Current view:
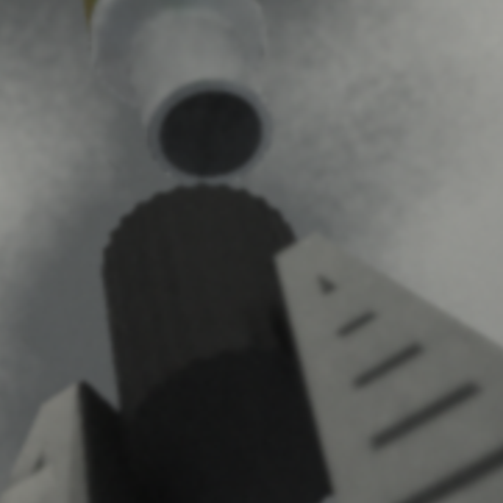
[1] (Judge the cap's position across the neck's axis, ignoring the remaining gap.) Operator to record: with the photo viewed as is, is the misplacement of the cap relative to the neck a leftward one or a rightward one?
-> Leftward
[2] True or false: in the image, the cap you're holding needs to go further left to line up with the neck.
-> False
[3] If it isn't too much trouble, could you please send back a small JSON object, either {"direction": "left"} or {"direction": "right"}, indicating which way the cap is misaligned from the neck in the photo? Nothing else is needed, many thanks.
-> {"direction": "left"}
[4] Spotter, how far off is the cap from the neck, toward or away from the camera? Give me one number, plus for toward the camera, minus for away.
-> -1.6 mm
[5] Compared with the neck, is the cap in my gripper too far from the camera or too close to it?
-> It's too far from the camera.
